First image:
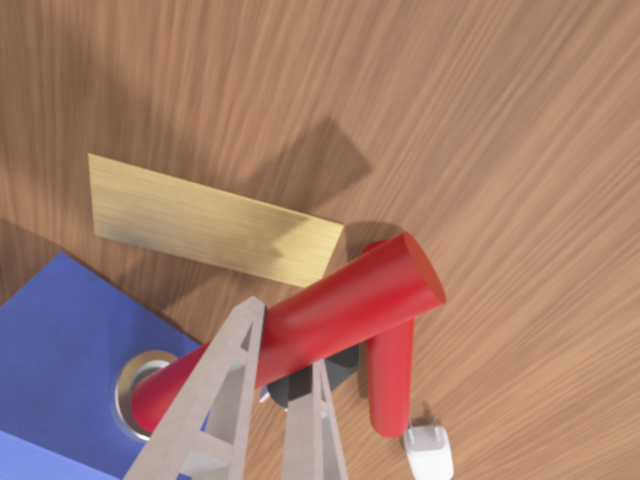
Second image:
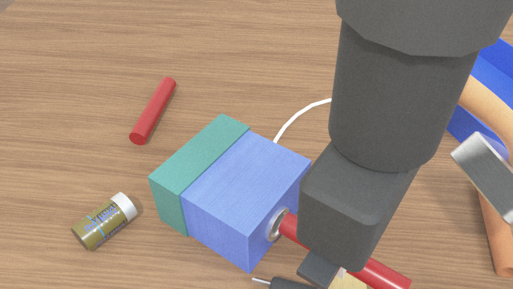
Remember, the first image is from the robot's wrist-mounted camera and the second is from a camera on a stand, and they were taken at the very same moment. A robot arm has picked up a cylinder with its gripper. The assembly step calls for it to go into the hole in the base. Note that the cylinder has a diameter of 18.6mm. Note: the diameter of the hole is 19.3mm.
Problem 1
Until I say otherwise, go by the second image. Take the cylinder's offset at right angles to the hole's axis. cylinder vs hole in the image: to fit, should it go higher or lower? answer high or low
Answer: low
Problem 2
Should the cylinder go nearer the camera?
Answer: No
